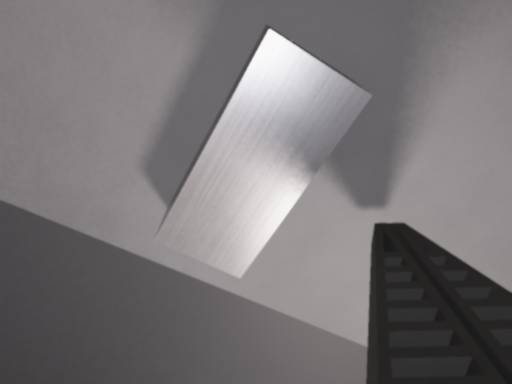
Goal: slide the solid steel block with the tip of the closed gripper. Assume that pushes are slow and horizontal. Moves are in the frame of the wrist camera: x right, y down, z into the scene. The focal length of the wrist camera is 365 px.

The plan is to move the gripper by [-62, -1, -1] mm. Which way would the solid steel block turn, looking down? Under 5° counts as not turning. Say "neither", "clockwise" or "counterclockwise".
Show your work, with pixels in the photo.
The push goes from [387, 233] to [211, 232].
In the photo, it goes mostly left.
The center of mass is at [252, 161].
The push's line passes below the center of mass.
Pushing left, below the center of mass, turns it clockwise.
Answer: clockwise

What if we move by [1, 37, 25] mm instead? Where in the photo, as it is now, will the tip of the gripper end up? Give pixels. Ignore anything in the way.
[367, 314]

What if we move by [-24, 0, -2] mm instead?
[319, 234]

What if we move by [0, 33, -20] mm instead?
[411, 351]

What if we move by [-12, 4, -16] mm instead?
[367, 251]
